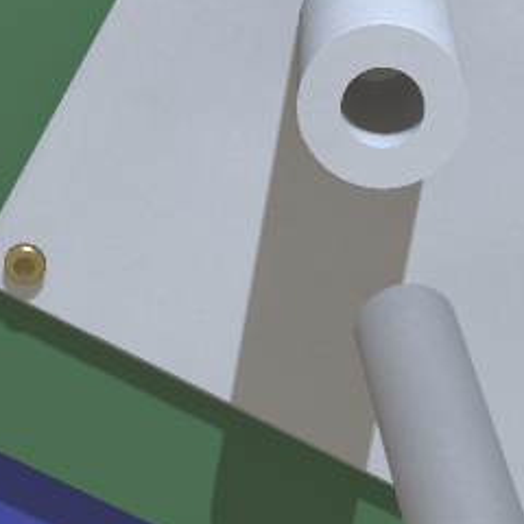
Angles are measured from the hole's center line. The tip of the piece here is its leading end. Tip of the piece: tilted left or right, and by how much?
Left by 6°
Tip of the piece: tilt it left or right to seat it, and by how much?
Right by 6°
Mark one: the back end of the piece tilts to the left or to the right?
right
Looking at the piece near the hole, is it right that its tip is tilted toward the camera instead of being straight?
Yes
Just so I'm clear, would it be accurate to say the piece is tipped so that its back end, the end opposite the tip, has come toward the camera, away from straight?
No
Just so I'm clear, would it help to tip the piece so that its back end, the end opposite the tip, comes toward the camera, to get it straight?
Yes
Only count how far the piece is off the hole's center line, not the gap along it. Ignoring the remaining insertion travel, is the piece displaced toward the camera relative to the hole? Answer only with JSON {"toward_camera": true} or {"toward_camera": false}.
{"toward_camera": false}
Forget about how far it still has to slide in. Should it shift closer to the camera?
Yes
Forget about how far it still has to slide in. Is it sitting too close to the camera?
No
